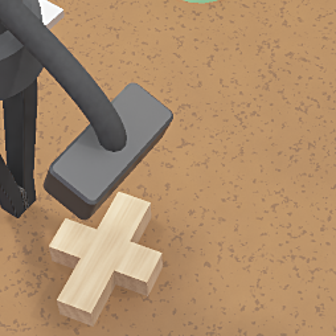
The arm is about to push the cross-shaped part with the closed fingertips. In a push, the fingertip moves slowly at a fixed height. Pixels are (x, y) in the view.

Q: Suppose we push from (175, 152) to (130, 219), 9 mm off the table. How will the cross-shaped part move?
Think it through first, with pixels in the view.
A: In the view, it goes mostly down.
The center of mass is at (106, 256).
The push's line passes through the center of mass.
Pushing down, through the center of mass, slides it with almost no turn.
Answer: It slides along with almost no turn.
